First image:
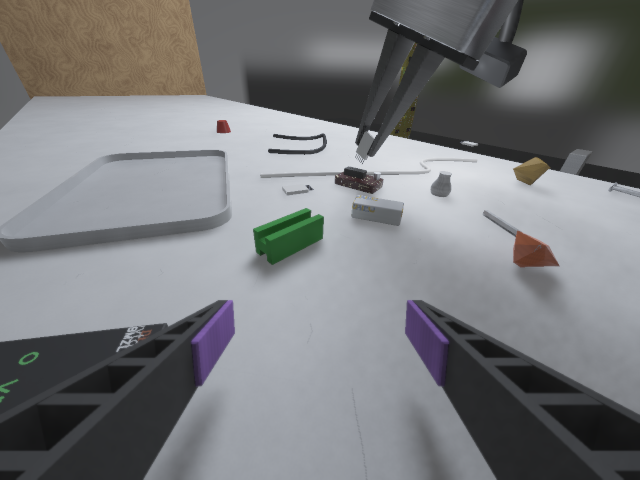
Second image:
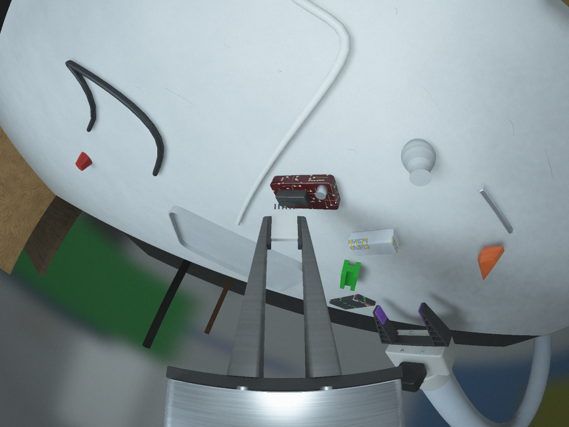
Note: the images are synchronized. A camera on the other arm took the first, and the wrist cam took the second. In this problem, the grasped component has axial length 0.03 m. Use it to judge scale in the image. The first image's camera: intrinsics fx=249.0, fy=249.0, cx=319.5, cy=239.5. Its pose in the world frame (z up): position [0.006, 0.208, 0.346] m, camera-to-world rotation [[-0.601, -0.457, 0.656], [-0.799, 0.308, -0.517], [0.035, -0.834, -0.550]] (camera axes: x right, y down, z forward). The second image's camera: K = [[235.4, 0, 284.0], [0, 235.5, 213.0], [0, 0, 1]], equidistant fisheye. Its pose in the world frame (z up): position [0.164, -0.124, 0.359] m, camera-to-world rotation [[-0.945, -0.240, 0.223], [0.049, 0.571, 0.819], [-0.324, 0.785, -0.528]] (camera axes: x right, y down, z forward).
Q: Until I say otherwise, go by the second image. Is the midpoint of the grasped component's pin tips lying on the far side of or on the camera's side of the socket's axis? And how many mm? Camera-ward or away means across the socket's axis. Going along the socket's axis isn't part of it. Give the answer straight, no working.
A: Camera's side, 5 mm
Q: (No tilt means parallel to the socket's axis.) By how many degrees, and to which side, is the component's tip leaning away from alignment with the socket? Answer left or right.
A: 17 degrees, left
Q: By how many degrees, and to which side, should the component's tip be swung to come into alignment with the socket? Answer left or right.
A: 17 degrees, right
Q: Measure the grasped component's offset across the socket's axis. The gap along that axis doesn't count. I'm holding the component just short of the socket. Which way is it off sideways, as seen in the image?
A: Left.
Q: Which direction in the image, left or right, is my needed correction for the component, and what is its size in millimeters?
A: Right, 4 mm
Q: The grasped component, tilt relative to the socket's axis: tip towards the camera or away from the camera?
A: Away
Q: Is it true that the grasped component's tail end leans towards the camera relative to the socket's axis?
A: Yes
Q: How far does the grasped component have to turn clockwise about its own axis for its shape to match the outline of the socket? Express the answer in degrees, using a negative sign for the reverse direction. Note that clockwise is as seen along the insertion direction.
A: -20
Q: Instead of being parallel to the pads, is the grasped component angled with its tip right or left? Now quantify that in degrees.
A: 0°
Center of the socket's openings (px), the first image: [355, 169]
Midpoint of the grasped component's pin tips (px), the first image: [358, 161]
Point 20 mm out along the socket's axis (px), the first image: [357, 150]
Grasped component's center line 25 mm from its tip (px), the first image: [368, 139]
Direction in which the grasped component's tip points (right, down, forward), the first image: [-0.32, 0.67, 0.67]
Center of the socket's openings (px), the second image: [291, 202]
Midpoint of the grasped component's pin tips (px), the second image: [284, 204]
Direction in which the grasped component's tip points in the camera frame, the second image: [0.00, -0.75, 0.67]
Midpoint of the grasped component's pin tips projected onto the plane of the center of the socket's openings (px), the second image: [287, 196]
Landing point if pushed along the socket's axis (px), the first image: [357, 167]
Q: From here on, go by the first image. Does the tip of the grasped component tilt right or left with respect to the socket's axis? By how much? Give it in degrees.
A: Left, 19°
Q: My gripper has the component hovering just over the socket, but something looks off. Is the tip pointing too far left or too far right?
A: Too far left.
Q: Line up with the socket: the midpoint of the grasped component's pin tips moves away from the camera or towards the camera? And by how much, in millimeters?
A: Towards, 6 mm
